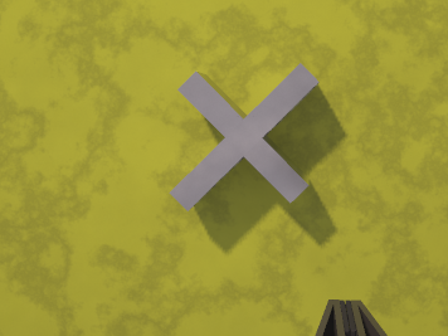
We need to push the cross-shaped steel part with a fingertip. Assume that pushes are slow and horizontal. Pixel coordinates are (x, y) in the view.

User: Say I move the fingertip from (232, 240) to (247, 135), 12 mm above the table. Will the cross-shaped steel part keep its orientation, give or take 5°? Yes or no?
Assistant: Yes
